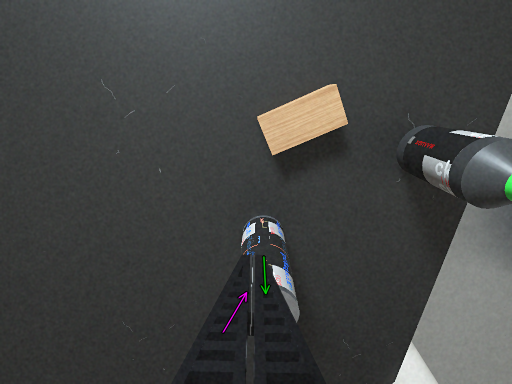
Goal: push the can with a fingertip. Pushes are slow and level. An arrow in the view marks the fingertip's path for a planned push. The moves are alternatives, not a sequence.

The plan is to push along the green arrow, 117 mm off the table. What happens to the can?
It starts to tip over.

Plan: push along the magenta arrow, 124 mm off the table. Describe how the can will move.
It starts to tip over.
